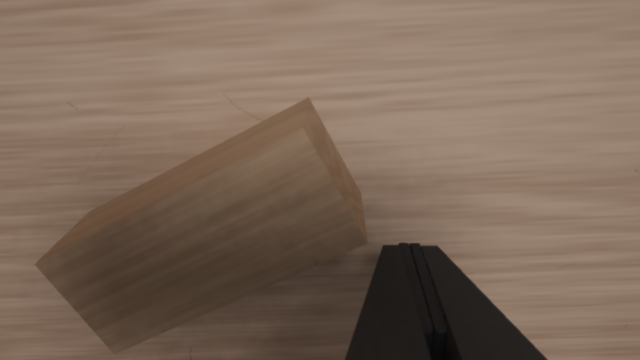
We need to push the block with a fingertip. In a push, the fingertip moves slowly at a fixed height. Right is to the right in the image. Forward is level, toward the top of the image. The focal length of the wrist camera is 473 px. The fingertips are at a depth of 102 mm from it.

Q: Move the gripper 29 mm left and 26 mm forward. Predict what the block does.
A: It slides, and turns counterclockwise by about 45° (seen from above).
